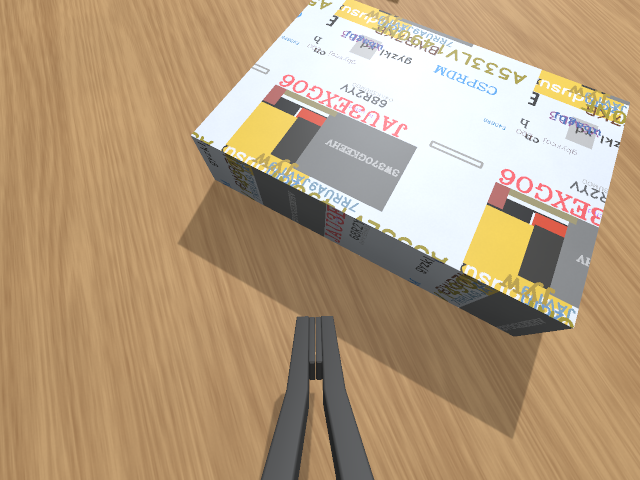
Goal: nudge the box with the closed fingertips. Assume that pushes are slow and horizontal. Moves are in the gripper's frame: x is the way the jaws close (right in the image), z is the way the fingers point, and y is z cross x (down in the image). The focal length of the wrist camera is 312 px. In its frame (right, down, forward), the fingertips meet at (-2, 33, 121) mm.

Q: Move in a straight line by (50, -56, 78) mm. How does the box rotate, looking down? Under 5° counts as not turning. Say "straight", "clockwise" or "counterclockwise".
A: straight
